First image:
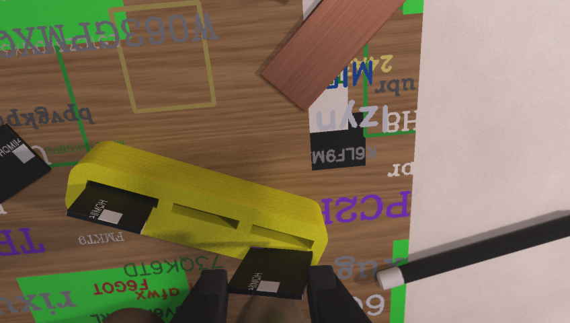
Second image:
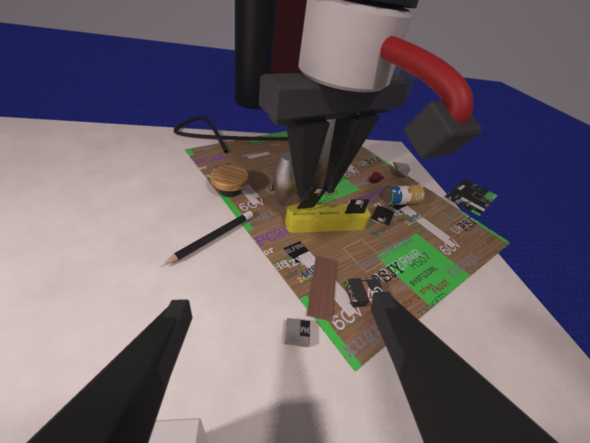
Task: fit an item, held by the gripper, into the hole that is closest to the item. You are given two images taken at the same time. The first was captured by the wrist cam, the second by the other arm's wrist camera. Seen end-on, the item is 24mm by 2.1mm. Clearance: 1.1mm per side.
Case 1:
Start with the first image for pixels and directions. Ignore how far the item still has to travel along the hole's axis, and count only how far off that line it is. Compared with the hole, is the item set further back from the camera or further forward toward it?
Further back

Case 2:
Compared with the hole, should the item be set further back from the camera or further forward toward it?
Further forward

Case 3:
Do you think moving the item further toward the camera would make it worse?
No

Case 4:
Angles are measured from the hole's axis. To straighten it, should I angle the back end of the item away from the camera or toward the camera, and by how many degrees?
Away from the camera, 14 degrees

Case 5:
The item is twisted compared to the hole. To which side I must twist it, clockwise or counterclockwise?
Clockwise

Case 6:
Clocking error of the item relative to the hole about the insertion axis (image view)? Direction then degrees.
CCW 20 deg

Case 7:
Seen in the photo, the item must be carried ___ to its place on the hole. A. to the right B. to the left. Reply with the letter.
A

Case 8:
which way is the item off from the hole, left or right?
left

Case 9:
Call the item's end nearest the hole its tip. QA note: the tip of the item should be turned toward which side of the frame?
Left

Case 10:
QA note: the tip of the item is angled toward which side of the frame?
Right
